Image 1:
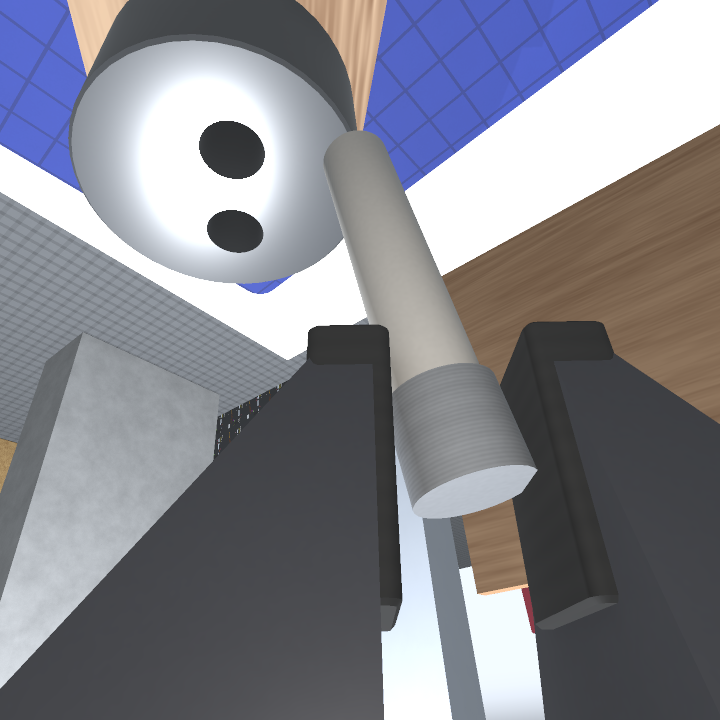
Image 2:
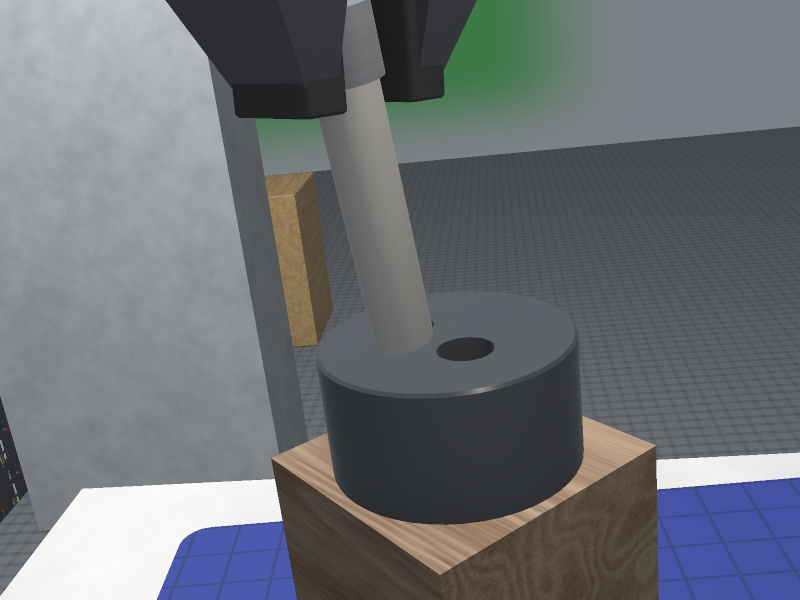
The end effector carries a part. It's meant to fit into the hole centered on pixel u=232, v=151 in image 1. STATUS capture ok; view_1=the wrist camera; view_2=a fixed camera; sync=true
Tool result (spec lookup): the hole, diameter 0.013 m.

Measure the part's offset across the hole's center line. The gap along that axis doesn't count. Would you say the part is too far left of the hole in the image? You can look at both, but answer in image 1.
No
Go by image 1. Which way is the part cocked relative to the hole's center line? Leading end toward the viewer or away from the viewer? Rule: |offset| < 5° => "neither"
neither
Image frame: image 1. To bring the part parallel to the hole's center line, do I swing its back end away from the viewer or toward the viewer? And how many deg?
1.2° away
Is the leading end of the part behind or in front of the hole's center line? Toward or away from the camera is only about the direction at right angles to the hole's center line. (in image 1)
in front
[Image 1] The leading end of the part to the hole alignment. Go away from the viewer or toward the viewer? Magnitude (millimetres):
8.1 mm away
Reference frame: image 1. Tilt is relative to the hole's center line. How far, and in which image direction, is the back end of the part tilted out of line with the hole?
7.8° to the right
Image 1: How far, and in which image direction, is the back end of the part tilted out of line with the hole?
7.8° to the right
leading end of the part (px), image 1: [354, 158]
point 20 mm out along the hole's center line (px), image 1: [224, 216]
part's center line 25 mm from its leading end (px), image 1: [388, 251]
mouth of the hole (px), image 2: [465, 348]
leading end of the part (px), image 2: [404, 340]
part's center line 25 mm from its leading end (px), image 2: [377, 222]
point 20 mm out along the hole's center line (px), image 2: [457, 263]
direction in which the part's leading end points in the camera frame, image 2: [0.20, 0.88, 0.43]
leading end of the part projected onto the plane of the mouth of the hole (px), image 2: [411, 397]
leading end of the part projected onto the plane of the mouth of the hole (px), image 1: [349, 121]
